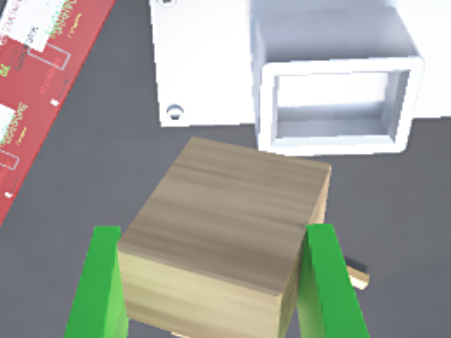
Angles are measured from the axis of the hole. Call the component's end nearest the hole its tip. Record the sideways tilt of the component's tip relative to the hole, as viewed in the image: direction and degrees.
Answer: Right, 19.9°

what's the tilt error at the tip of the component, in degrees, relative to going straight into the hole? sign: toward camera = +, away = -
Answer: -7.1°

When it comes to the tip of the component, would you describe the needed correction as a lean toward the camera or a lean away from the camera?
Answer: Toward

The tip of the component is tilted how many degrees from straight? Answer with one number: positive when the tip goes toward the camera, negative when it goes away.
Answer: -7.1°

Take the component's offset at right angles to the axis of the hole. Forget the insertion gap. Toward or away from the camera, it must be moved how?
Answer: Away from the camera

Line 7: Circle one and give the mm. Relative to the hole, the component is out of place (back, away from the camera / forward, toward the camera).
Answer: Forward, toward the camera, 14 mm

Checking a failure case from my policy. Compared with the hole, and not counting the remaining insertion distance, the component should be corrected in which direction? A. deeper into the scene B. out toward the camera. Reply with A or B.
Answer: A

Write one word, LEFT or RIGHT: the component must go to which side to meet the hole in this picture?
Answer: RIGHT
